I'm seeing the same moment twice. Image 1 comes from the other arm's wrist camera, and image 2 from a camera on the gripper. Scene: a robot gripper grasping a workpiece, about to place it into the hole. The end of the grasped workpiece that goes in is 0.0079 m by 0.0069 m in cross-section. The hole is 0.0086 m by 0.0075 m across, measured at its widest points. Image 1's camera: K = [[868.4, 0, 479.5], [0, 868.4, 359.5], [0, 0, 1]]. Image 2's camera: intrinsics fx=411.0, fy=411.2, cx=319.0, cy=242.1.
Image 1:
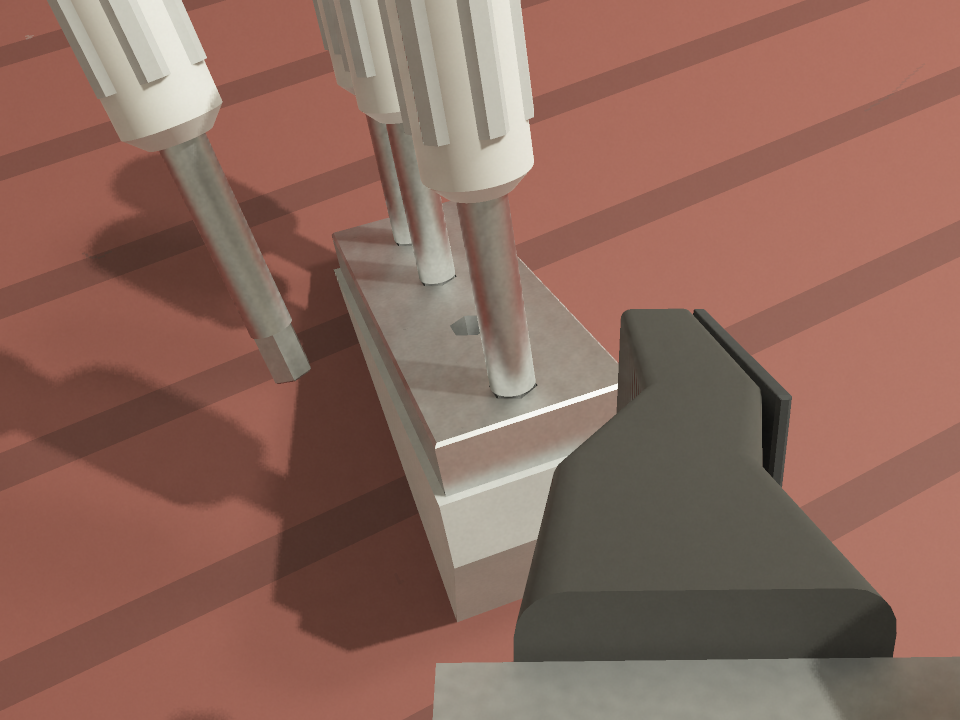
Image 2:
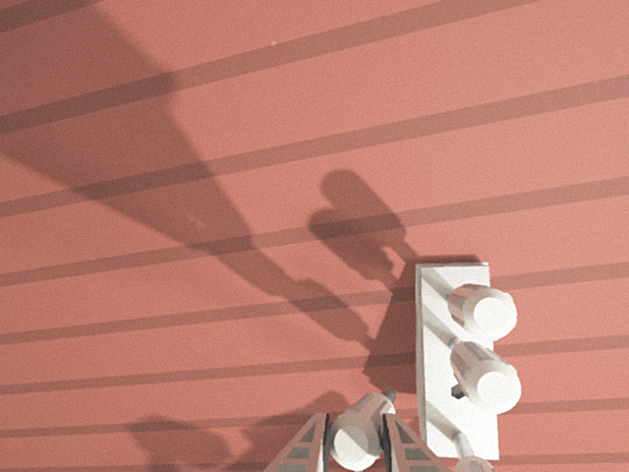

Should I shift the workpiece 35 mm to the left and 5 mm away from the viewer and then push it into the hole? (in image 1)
No. That move goes the wrong way. Swing the workpiece's tail end 8° to the right and 6° toward the viewer, pivoting on its tip. Move the workpiece 35 mm to the right and 5 mm away from the viewer. Then guide it straight in.
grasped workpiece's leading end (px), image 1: (293, 374)
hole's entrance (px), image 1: (470, 325)
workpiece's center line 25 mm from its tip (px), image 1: (235, 252)
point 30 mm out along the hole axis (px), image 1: (443, 179)
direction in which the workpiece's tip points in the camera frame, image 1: [0.30, 0.84, 0.45]
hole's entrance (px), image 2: (457, 391)
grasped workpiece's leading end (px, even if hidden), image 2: (390, 393)
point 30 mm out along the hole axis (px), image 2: (468, 410)
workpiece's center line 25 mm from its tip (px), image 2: (383, 402)
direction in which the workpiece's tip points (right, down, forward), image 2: [0.29, 0.18, 0.94]
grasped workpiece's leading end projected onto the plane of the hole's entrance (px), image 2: (390, 392)
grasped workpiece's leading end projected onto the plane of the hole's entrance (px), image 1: (296, 382)
